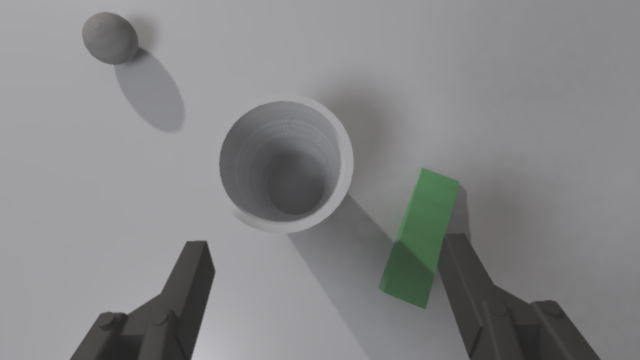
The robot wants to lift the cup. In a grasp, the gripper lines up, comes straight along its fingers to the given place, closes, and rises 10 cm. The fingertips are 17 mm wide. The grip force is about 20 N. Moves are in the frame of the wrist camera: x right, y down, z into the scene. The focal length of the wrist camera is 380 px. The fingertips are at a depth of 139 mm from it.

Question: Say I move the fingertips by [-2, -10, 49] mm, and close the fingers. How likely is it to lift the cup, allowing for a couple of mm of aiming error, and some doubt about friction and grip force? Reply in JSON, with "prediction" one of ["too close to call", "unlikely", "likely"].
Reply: {"prediction": "unlikely"}

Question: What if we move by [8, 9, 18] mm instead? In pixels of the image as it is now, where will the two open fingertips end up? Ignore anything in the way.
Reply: [243, 270] and [446, 265]

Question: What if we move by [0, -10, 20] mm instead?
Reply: [225, 222] and [424, 216]

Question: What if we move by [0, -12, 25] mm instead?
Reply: [228, 217] and [421, 211]

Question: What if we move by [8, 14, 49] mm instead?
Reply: [255, 264] and [424, 259]

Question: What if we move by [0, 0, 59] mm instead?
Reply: [243, 234] and [404, 229]

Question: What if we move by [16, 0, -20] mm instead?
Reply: [243, 269] and [509, 262]

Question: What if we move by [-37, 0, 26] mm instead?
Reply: [144, 245] and [336, 239]

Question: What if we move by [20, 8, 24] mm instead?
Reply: [273, 263] and [469, 257]
